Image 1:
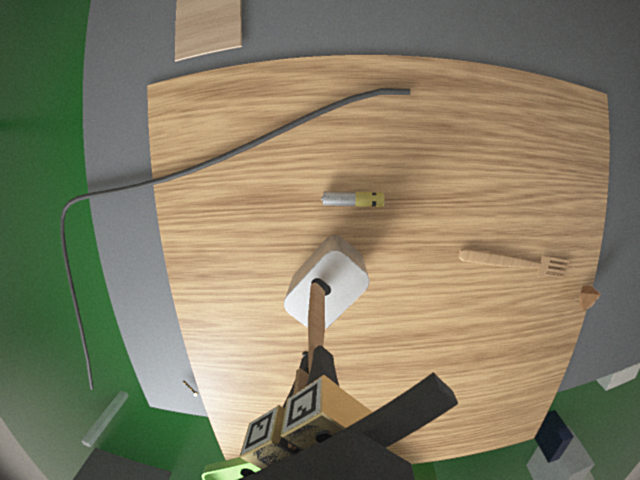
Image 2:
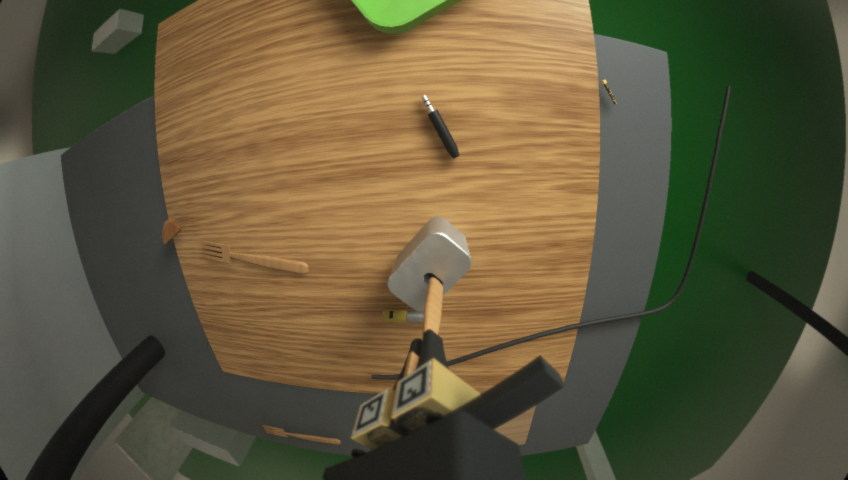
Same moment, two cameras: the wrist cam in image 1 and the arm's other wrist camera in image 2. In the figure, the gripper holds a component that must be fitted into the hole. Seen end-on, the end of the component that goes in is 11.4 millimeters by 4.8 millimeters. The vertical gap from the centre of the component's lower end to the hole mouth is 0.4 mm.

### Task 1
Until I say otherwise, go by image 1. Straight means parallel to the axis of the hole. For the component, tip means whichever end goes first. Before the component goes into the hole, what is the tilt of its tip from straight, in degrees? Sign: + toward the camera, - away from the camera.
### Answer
+2.5°
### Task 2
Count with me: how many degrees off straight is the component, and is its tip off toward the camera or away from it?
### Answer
2.5 degrees, toward the camera.
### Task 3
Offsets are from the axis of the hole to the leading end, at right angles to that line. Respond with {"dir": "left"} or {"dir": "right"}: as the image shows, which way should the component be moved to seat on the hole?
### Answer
{"dir": "right"}
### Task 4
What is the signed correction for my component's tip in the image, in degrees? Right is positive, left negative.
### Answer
2.3°
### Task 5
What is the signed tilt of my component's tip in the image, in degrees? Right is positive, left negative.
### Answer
-2.3°
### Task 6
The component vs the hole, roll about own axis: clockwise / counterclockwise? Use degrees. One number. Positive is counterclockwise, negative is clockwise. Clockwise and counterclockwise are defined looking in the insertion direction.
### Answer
-5.1
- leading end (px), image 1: (317, 287)
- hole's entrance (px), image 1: (321, 286)
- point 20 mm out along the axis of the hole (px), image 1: (319, 300)
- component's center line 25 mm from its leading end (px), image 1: (317, 305)
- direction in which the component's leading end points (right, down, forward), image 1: [0.02, -0.33, 0.94]
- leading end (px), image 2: (436, 281)
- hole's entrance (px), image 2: (433, 281)
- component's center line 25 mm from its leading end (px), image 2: (434, 298)
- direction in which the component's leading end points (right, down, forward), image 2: [0.08, -0.26, 0.96]
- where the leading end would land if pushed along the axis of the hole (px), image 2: (436, 281)
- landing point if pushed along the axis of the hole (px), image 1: (317, 286)
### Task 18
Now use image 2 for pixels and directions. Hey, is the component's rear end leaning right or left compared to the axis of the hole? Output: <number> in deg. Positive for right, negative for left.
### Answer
-2.1
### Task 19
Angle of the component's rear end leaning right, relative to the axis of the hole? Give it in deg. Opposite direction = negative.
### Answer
-2.1
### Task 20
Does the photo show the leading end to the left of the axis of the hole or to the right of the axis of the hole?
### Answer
right
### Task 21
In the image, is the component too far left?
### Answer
No
